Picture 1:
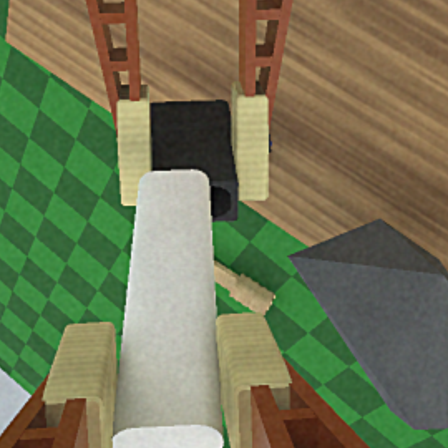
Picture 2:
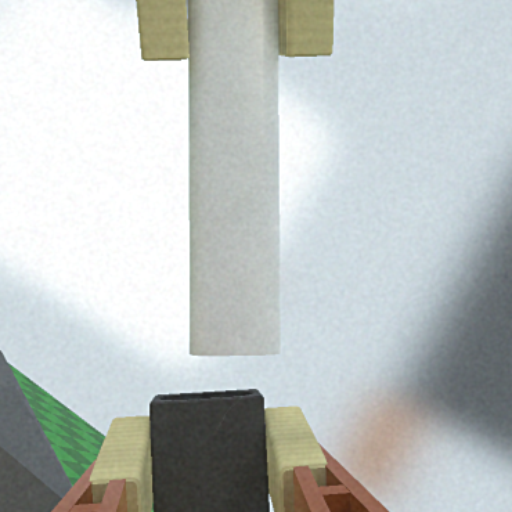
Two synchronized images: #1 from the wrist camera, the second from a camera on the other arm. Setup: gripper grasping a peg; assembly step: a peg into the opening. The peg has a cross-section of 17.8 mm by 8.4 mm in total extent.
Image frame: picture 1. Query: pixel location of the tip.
(174, 184)
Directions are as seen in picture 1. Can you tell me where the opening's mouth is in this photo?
(195, 203)
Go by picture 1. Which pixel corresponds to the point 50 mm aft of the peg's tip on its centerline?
(170, 322)
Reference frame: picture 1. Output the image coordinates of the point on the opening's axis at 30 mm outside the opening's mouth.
(202, 278)
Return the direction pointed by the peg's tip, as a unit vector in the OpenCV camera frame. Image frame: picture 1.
[-0.04, -0.48, 0.88]
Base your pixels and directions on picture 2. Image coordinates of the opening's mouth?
(206, 395)
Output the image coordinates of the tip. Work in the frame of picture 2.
(235, 353)
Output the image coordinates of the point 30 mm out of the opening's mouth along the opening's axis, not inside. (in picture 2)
(200, 255)
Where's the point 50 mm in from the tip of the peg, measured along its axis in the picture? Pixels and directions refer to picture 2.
(233, 97)
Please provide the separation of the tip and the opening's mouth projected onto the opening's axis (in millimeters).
9 mm
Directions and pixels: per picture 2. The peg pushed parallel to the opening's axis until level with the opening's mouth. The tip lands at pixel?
(237, 401)
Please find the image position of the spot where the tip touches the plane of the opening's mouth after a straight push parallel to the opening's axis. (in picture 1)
(173, 164)
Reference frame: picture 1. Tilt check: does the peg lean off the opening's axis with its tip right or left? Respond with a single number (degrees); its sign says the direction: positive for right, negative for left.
+2
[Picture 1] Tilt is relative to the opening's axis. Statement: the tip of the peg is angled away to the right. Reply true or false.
true
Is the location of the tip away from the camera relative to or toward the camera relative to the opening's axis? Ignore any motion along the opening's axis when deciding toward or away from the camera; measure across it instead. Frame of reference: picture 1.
toward
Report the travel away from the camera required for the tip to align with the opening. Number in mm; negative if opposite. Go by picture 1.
+13
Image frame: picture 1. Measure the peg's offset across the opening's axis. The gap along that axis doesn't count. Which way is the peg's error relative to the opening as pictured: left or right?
Left
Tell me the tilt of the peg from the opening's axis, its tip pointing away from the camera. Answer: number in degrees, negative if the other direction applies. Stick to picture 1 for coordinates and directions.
+3
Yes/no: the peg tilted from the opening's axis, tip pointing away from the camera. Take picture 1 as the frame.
yes
